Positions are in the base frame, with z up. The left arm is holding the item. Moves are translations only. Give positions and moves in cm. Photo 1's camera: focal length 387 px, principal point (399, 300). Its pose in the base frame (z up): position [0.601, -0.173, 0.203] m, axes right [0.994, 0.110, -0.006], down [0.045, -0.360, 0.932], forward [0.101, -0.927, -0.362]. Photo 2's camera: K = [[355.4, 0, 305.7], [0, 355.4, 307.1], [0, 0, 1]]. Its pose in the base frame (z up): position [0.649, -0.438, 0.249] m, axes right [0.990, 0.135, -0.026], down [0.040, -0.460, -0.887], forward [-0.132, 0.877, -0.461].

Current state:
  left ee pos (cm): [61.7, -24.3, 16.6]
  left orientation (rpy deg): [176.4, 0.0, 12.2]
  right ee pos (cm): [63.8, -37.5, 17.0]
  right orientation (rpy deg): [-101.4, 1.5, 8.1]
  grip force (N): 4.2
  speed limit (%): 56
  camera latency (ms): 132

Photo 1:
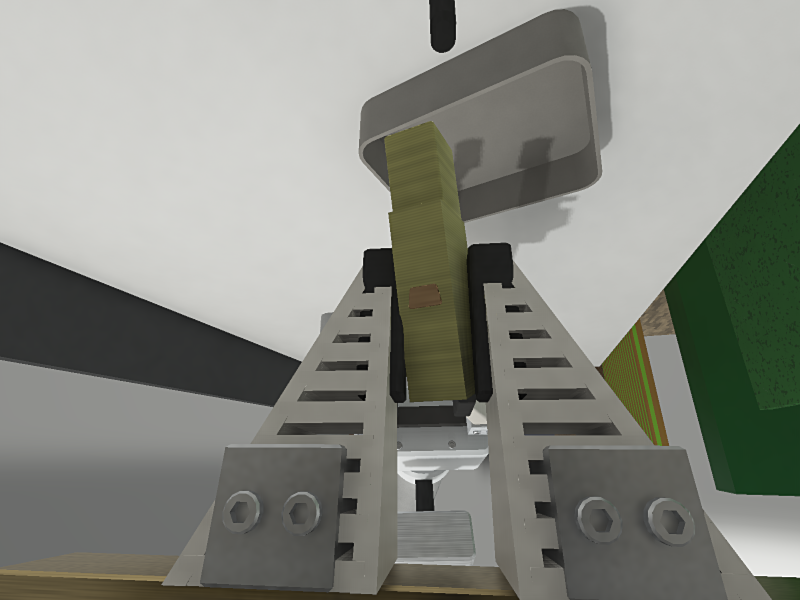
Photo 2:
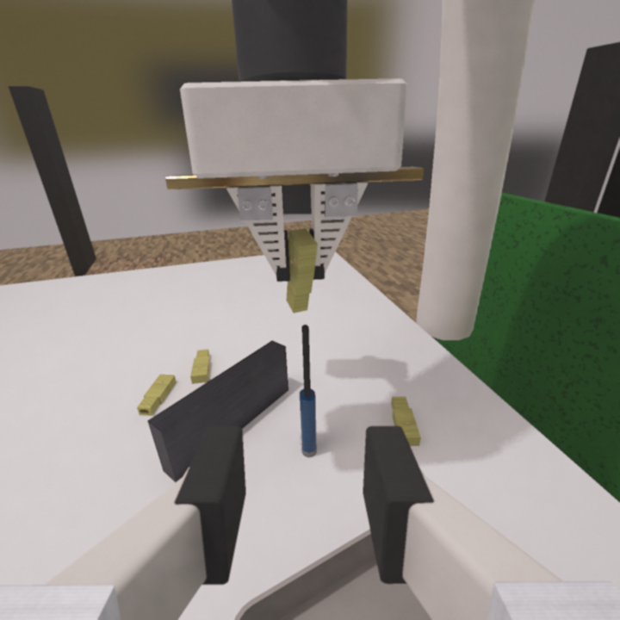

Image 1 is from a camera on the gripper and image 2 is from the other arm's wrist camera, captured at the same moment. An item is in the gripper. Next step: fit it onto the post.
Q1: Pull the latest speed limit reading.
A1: 56%

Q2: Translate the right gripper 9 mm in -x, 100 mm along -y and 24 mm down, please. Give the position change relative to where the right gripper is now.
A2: [-0.9, -10.0, -2.4]

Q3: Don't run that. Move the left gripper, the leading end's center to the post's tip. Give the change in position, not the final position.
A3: [0.4, 0.9, -2.1]
